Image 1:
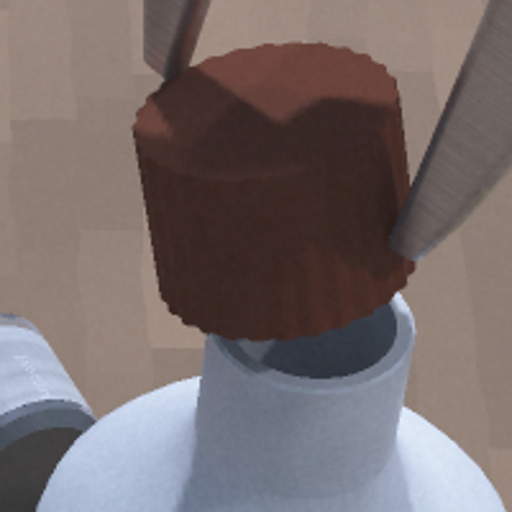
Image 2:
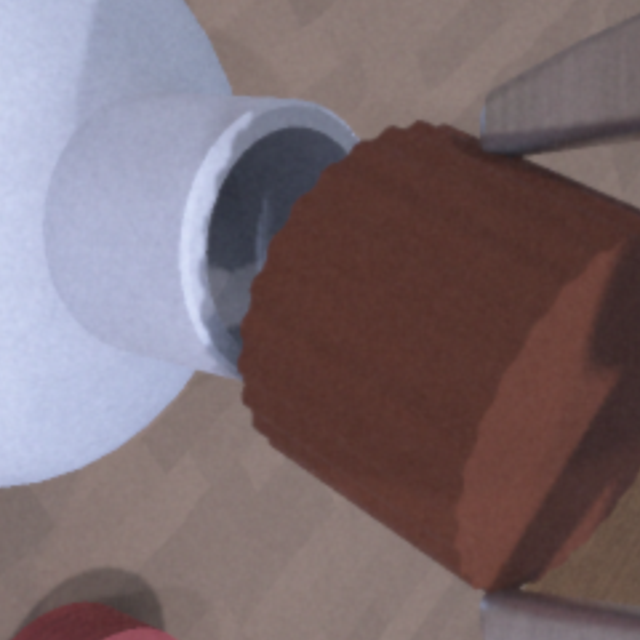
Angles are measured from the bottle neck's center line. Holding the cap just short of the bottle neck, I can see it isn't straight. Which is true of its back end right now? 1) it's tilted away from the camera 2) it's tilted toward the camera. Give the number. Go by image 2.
1
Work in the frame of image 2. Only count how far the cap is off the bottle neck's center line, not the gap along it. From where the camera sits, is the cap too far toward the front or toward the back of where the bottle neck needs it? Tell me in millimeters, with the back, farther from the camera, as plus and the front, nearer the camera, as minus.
+3 mm
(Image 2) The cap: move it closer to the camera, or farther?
Closer
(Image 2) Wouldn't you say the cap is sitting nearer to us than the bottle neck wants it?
No
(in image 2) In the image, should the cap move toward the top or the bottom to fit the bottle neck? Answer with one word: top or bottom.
top
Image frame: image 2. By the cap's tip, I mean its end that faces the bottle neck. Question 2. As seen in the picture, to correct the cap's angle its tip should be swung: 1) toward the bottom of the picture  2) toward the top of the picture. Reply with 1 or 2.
1
